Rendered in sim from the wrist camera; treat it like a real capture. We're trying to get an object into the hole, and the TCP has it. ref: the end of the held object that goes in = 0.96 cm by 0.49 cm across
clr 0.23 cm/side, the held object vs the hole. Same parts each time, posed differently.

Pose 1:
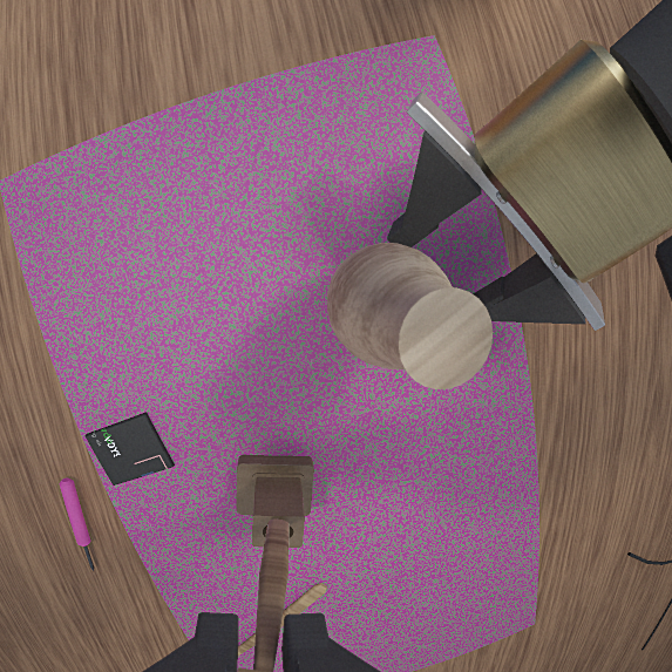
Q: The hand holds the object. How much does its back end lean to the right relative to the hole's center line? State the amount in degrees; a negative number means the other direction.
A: -2
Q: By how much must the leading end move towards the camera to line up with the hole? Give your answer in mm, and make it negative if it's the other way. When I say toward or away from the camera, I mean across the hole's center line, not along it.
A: -6.4
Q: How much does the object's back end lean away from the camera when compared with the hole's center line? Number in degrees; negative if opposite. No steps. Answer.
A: -17
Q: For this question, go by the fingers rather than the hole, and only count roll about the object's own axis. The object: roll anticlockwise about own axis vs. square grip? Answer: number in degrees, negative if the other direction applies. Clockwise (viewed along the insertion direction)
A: -7
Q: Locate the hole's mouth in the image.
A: (278, 532)

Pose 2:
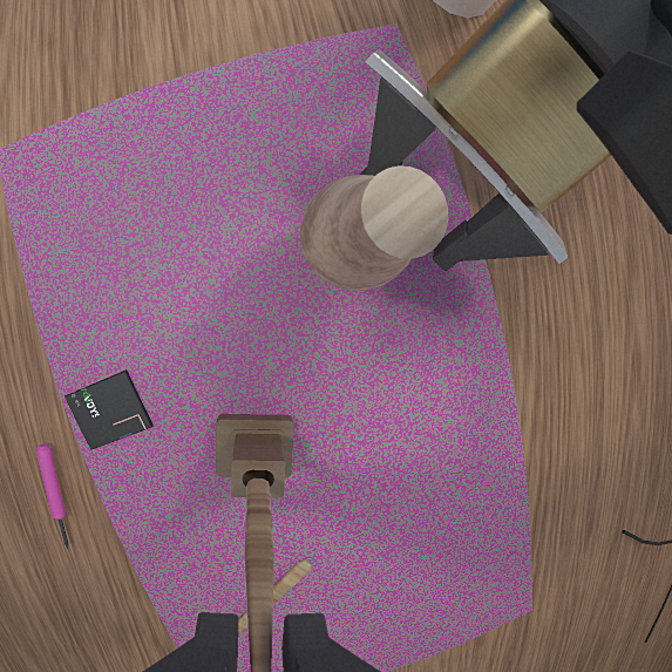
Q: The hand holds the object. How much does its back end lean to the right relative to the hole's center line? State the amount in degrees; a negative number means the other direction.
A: 0
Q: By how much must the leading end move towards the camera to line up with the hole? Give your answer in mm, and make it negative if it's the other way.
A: 0.0
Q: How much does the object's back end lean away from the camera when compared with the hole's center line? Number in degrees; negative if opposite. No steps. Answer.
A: 0
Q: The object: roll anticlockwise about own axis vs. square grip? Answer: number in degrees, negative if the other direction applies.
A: 0
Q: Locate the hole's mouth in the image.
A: (258, 479)
